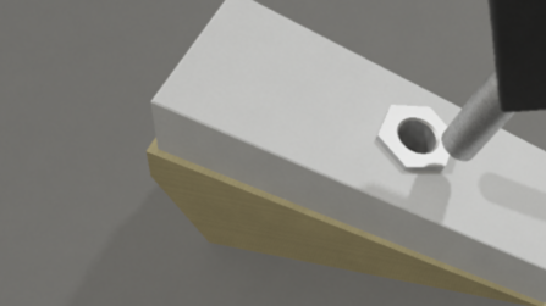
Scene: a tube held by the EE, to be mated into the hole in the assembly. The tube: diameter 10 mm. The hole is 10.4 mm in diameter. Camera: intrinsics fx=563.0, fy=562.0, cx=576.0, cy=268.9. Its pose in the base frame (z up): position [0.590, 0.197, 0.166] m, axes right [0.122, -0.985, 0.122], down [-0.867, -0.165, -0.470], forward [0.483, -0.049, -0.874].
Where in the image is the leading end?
x=458, y=144
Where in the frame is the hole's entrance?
x=418, y=135
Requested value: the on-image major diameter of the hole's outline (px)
41
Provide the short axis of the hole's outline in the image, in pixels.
30
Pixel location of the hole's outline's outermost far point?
x=426, y=122
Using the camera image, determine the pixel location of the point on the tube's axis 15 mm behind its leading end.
x=486, y=112
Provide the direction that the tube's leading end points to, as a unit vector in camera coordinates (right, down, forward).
[-0.60, 0.37, 0.71]
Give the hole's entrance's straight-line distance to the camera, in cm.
16.3 cm
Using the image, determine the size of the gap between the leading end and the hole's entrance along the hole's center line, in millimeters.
9.8
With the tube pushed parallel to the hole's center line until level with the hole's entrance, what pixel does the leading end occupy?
x=446, y=163
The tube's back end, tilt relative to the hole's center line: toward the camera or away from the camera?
away
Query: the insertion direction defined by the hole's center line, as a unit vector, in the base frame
[0.01, 0.40, -0.92]
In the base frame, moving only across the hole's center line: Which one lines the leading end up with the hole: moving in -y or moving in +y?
+y
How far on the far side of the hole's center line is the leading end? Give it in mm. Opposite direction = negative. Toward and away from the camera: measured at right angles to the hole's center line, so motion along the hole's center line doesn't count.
-3.1
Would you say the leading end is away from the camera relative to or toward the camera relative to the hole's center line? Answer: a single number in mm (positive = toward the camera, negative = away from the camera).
3.1
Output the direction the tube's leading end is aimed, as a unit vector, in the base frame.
[-0.05, 0.50, -0.87]
